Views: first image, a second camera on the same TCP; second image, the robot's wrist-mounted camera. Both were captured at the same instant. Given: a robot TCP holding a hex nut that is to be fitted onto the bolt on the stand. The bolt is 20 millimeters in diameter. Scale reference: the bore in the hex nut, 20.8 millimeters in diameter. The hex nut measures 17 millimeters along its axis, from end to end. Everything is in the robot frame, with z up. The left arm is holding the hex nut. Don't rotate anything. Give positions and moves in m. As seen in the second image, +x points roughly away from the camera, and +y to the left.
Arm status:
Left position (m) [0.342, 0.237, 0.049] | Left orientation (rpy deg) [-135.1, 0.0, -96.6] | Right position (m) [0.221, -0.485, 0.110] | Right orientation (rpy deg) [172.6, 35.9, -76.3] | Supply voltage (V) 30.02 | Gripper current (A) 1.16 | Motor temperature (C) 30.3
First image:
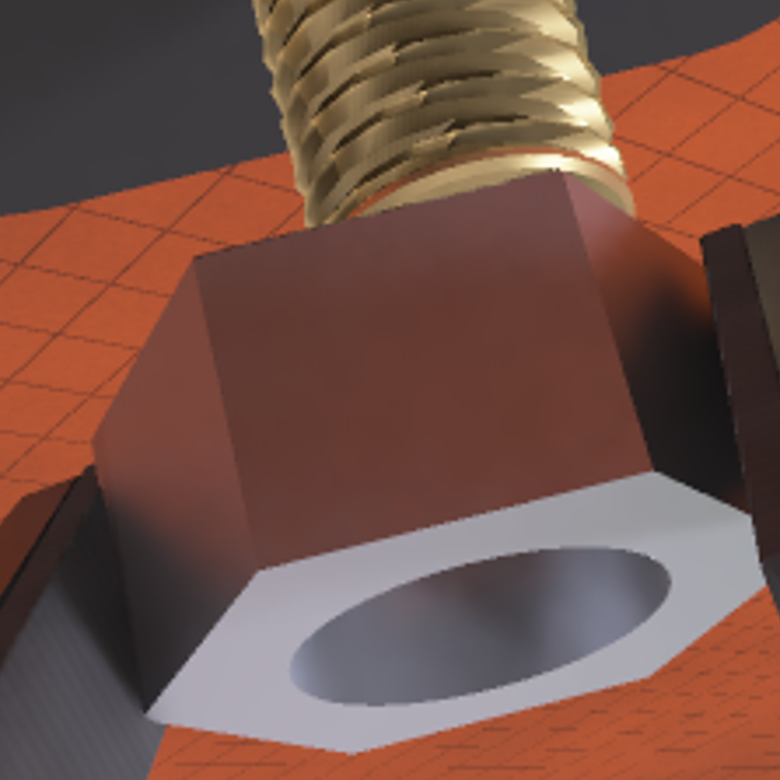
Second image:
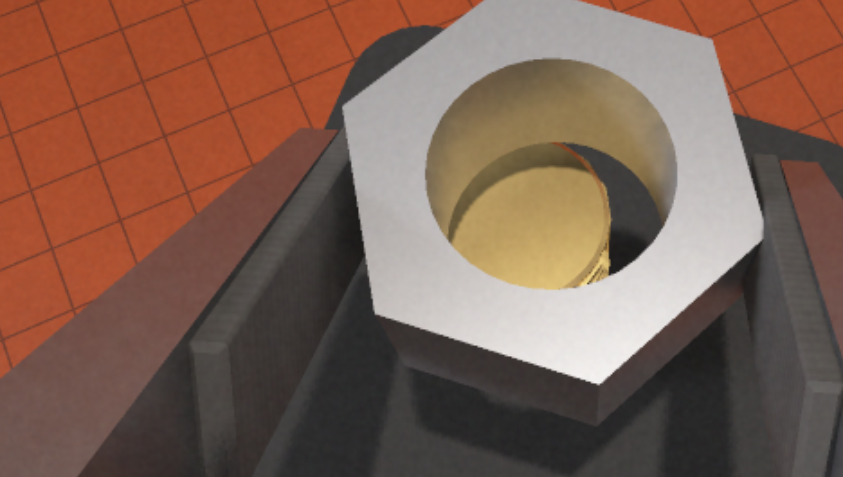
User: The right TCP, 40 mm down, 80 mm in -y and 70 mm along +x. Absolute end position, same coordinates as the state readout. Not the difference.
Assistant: [0.291, -0.565, 0.070]
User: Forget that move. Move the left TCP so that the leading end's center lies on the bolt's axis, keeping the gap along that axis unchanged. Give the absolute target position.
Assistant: [0.347, 0.241, 0.049]
